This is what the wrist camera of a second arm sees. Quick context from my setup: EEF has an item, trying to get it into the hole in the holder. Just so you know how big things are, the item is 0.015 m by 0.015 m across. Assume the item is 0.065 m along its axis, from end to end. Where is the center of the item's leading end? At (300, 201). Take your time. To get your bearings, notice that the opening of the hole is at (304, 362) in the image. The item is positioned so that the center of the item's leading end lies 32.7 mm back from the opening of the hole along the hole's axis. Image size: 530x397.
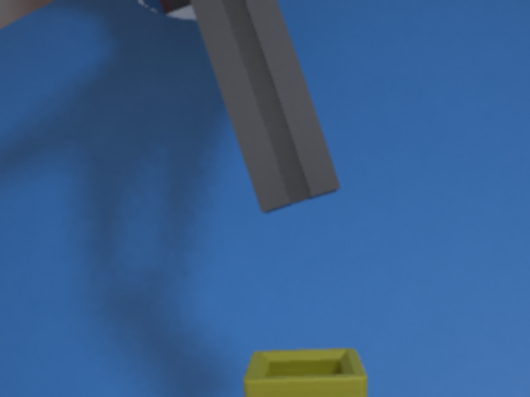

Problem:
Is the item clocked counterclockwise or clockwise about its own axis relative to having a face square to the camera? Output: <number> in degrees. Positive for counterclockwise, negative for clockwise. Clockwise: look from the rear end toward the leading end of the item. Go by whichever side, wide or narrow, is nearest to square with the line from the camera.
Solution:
+0.6
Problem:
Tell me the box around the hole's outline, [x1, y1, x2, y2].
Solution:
[264, 352, 345, 374]
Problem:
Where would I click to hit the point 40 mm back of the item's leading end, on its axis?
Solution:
(240, 20)
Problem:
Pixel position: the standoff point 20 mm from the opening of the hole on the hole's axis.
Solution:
(302, 265)
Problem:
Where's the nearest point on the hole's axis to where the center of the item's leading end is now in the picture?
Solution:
(300, 201)
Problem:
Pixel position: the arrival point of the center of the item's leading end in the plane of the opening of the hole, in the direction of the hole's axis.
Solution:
(304, 362)
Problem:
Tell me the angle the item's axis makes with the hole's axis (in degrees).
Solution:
16.4 degrees
